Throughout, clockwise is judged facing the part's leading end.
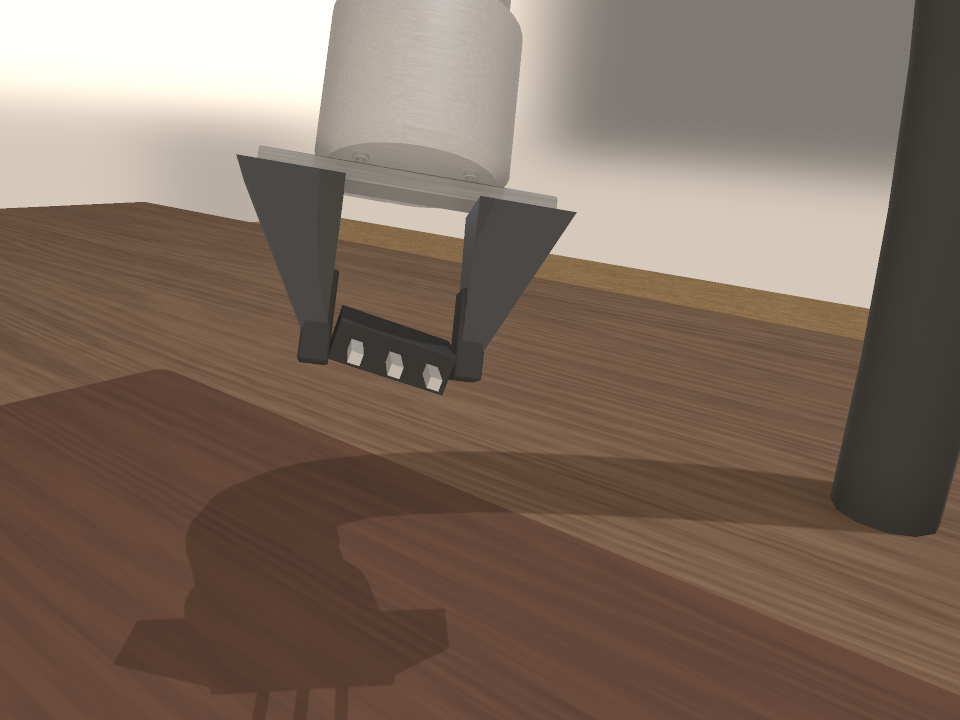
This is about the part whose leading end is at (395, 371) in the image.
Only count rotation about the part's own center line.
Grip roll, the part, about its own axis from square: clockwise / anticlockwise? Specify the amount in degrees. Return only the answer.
clockwise, 12°
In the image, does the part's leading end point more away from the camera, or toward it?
toward
